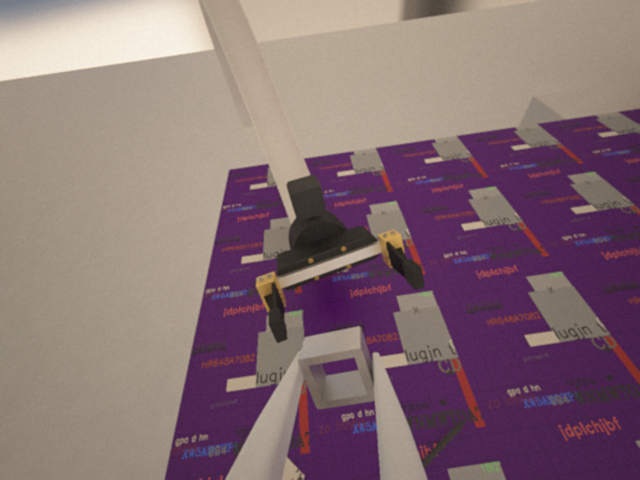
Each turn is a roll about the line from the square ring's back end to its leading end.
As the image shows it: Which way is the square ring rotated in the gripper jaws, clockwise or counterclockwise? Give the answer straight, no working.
counterclockwise
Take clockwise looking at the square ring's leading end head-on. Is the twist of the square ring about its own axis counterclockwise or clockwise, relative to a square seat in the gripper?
clockwise
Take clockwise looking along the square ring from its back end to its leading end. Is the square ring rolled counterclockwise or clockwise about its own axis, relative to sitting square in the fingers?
counterclockwise
